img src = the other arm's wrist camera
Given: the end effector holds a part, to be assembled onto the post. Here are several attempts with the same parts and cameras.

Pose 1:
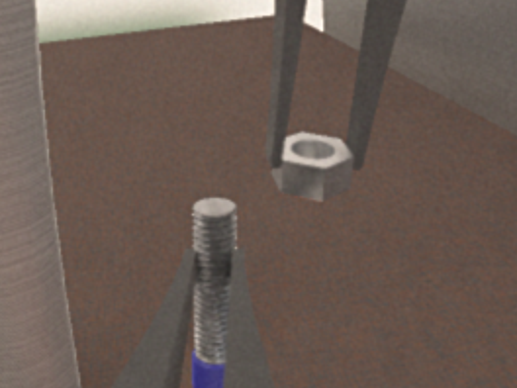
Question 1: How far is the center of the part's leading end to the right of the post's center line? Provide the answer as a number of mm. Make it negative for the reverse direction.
21.5
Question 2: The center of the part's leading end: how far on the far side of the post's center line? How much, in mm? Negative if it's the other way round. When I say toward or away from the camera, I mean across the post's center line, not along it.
6.5
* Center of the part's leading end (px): [309, 182]

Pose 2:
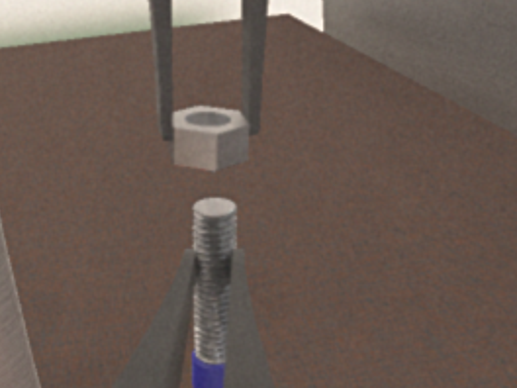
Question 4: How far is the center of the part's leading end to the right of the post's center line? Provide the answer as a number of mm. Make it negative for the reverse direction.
-1.7
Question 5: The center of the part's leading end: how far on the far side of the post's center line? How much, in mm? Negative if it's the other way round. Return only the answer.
-0.9
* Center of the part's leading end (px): [206, 155]

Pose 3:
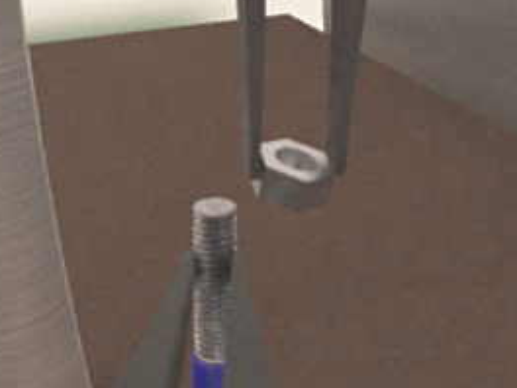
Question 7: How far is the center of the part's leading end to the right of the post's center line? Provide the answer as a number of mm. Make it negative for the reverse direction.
16.1
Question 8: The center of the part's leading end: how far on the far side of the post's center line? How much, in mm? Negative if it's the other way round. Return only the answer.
2.9
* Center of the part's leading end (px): [286, 191]

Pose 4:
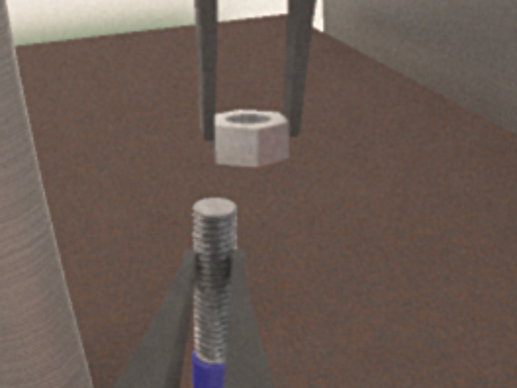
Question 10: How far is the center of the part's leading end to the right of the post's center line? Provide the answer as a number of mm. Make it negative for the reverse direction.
7.4
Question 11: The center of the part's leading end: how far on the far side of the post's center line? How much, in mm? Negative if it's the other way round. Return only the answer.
0.9
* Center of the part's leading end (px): [248, 156]

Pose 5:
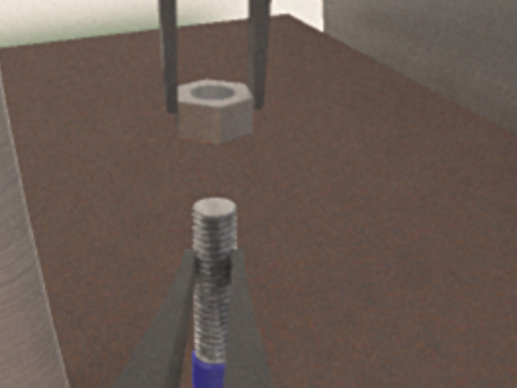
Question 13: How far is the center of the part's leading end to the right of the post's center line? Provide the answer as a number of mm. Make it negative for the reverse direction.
-0.4
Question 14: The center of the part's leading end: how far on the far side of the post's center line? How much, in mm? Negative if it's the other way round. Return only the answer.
1.8
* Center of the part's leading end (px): [212, 128]

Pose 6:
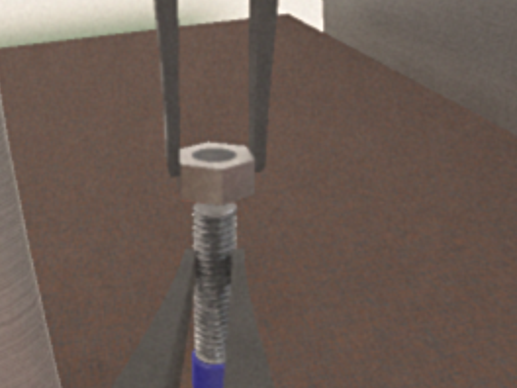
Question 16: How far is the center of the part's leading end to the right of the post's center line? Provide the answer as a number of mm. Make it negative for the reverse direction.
0.0
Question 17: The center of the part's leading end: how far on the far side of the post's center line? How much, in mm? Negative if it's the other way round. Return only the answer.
0.0
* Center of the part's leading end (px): [214, 191]

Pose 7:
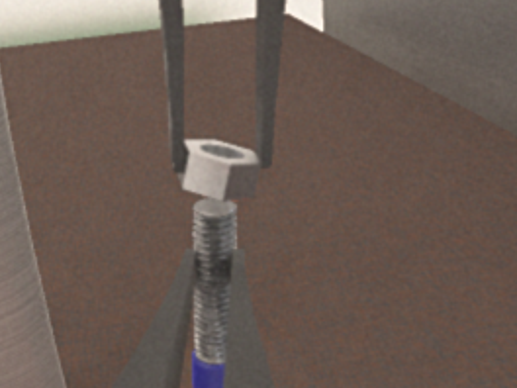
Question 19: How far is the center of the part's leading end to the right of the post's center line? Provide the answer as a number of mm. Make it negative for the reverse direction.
0.0
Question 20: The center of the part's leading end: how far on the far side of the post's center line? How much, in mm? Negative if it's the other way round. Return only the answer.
0.0
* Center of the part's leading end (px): [214, 187]
